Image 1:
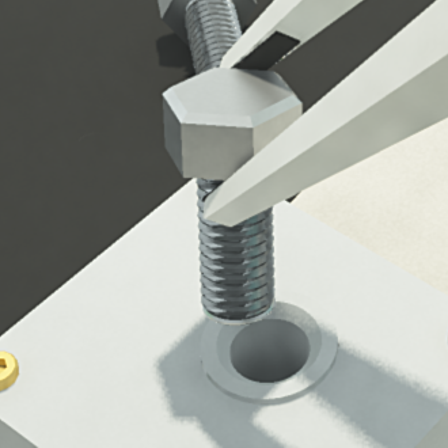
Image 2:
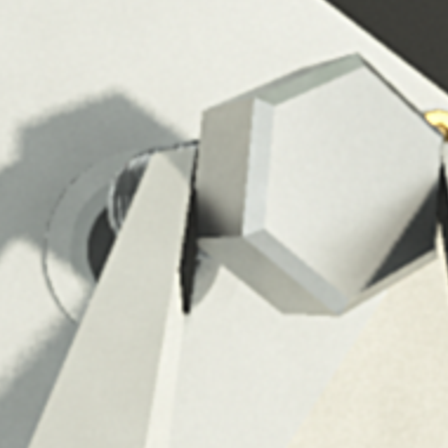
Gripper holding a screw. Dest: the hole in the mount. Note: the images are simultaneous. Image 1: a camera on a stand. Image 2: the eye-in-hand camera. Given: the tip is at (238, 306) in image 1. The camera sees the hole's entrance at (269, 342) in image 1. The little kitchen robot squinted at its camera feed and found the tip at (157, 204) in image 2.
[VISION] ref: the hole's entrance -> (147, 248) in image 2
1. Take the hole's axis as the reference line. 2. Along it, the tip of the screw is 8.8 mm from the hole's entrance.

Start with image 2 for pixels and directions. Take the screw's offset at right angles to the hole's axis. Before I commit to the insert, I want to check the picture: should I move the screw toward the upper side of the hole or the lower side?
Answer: Move it toward the lower side in the picture.
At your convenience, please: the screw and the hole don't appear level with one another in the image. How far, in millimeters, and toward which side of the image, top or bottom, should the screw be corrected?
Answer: Toward the bottom, 4.4 mm
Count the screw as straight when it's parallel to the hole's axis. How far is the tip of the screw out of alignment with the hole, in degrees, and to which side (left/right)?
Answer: 17 degrees, left
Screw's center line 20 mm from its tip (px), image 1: (234, 195)
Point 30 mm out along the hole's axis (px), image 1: (257, 214)
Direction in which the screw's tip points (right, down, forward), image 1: [-0.02, 0.94, 0.35]
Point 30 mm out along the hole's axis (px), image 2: (188, 240)
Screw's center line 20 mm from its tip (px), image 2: (249, 193)
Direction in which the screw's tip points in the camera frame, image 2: [-0.54, 0.14, 0.83]
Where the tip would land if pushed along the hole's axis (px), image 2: (147, 208)
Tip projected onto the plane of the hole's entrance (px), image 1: (242, 342)
